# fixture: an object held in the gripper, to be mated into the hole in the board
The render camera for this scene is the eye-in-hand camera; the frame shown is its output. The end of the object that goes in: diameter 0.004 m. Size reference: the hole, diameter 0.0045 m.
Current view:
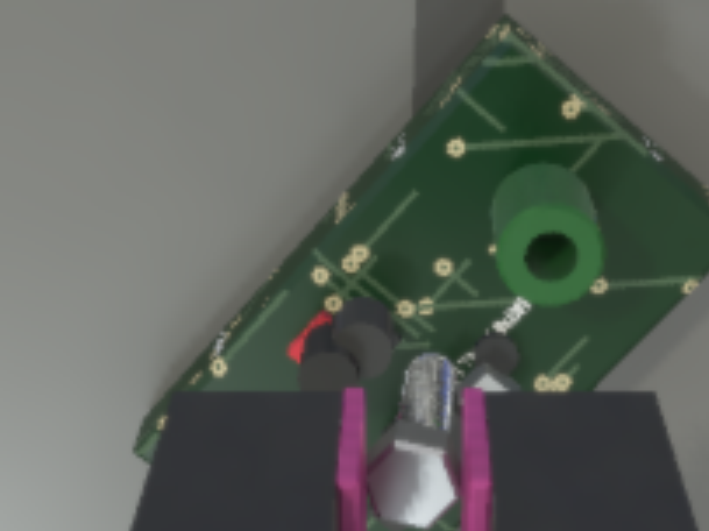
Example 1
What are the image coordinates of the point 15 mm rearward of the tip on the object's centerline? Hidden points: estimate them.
(415, 461)
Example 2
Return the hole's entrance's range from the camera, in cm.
14.7 cm
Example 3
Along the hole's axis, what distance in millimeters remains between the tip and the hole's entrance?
11.0 mm
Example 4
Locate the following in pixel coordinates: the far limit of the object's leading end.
(435, 398)
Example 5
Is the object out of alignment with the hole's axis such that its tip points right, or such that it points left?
right
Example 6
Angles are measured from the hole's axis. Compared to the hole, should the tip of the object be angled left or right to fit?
Left.
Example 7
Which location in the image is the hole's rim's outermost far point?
(553, 281)
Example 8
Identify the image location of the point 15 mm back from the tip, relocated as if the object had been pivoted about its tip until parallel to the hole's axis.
(434, 461)
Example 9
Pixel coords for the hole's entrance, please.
(551, 256)
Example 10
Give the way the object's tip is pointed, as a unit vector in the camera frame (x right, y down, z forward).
[0.09, -0.34, 0.94]
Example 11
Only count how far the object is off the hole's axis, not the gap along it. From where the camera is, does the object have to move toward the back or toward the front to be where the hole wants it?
front
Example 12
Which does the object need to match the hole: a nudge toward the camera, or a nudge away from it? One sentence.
It needs a nudge toward the camera.
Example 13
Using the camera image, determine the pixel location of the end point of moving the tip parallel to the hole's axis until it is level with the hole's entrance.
(430, 322)
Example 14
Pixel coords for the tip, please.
(432, 375)
